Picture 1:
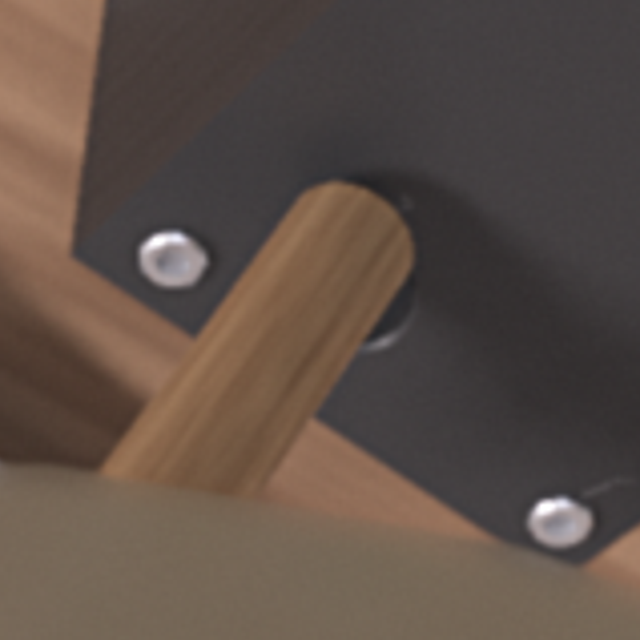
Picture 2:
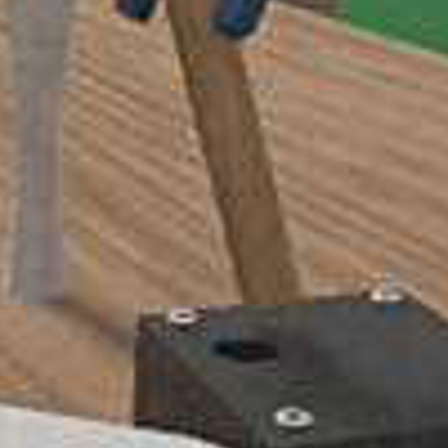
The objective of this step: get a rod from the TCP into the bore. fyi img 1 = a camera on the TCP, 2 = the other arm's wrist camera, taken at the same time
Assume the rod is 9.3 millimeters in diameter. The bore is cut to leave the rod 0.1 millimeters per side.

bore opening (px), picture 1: (348,300)
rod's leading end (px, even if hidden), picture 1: (354,234)
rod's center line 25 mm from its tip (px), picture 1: (208,443)
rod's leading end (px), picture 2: (274,307)
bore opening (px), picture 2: (245,349)
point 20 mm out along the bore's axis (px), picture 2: (255,221)
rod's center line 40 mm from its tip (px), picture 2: (209,51)
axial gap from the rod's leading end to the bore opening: 3.9 mm
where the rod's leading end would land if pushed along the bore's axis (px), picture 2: (272,331)
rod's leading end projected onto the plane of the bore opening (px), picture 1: (355,200)

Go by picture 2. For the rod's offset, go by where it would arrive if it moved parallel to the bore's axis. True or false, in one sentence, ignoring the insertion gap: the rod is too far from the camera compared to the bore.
True, it is too far from the camera.

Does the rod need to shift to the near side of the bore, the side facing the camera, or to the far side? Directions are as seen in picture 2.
near

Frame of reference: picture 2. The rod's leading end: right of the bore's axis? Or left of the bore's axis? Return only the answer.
right

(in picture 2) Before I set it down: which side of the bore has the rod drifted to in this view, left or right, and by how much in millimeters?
Right, 3.8 millimeters

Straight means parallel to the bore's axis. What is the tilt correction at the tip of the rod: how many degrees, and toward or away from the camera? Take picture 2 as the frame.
10.6° away from the camera

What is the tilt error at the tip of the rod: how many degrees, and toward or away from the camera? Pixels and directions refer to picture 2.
10.6° toward the camera

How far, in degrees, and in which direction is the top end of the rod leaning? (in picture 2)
18.8° to the left

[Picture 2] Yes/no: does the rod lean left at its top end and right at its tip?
yes
